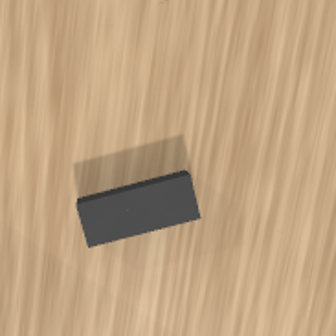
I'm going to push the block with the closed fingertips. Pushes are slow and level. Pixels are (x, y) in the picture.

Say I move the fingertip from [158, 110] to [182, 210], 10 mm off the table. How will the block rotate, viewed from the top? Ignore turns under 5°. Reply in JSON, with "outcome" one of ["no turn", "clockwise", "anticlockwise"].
{"outcome": "clockwise"}
